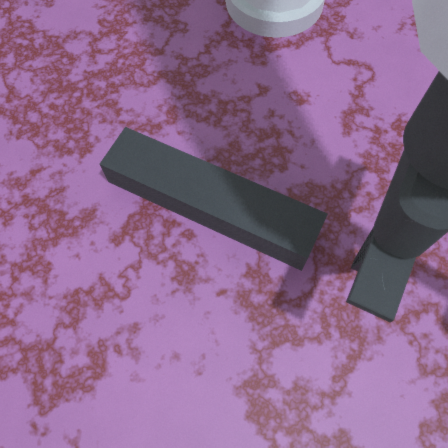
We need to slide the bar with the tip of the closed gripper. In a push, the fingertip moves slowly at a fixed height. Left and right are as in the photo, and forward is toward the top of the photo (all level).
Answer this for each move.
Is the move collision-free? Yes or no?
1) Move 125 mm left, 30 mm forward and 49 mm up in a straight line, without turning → No
